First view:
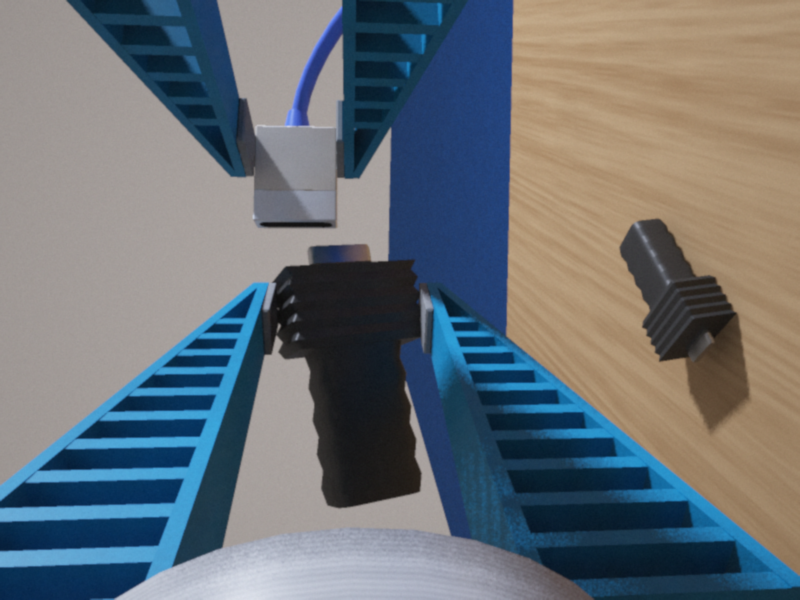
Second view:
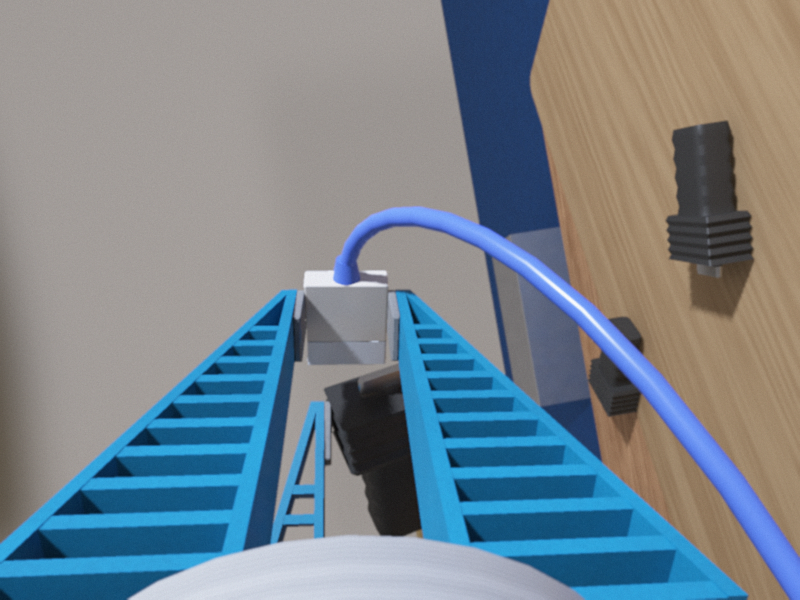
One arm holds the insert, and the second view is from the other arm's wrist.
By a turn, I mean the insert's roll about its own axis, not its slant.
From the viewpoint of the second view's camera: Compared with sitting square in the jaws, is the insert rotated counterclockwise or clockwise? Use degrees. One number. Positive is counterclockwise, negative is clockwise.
+18
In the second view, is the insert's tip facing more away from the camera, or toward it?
toward
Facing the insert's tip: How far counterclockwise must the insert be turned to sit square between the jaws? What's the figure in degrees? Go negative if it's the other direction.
-18
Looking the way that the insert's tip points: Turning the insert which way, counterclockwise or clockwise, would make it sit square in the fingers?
counterclockwise
